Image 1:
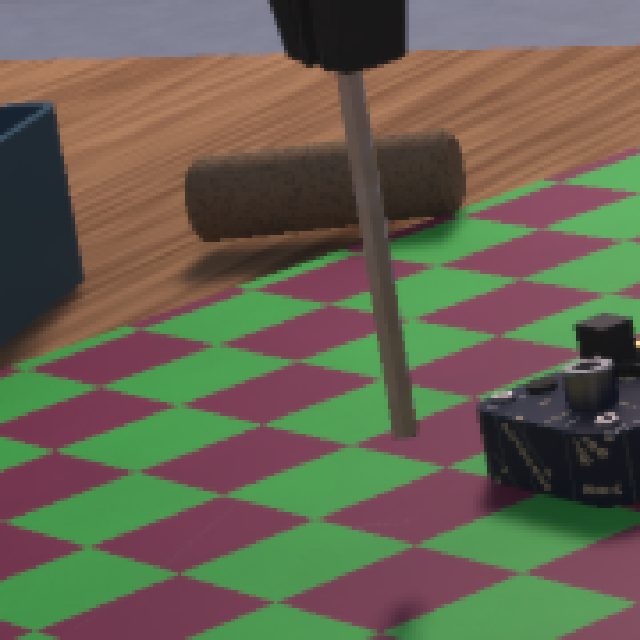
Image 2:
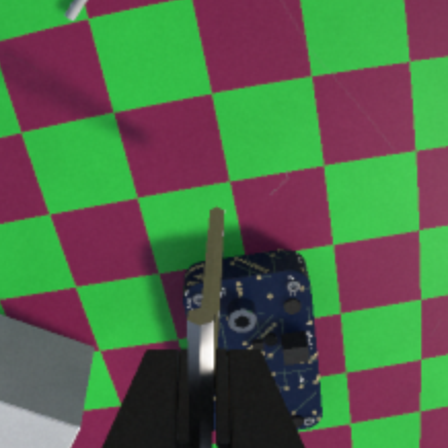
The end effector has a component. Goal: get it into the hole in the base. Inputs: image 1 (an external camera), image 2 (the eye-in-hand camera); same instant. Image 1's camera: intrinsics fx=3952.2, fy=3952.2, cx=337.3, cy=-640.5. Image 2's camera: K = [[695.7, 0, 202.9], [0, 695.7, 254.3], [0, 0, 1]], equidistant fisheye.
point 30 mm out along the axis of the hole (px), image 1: (557, 193)
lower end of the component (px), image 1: (406, 435)
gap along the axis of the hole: 0.2 mm
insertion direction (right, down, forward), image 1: [0.17, 0.99, 0.02]
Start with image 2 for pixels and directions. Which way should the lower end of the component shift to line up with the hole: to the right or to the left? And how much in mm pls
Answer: 5.6 mm right
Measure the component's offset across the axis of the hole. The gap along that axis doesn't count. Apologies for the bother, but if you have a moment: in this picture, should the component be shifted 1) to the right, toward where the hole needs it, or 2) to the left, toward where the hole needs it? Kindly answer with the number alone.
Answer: 1
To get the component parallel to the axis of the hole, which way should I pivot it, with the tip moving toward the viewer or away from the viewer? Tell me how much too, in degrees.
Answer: 0 degrees
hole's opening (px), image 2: (242, 322)
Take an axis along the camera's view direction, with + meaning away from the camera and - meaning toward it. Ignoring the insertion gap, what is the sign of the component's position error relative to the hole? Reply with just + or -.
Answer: -
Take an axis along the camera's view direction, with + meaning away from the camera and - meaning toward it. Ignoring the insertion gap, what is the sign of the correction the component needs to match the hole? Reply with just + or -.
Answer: +
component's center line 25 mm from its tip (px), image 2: (213, 263)
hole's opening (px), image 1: (586, 365)
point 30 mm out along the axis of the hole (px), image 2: (247, 390)
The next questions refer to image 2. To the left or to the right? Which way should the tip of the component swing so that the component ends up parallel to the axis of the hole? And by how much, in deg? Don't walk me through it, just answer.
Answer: 3 degrees left
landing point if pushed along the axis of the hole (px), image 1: (406, 437)
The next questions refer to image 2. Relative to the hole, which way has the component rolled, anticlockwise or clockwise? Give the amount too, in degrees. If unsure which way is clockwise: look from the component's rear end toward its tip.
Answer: Can't tell exactly from this view: somewhere between 19 degrees clockwise and 16 degrees anticlockwise. I'd look again from closer, or from another side.
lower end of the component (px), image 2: (217, 213)
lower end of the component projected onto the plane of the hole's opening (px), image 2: (217, 212)
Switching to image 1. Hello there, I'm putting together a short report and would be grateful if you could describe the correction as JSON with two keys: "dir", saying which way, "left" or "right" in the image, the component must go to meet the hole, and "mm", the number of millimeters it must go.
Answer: {"dir": "right", "mm": 31.9}
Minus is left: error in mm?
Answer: -31.9 mm
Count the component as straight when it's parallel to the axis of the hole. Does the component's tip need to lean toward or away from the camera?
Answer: It needs to lean toward the camera.
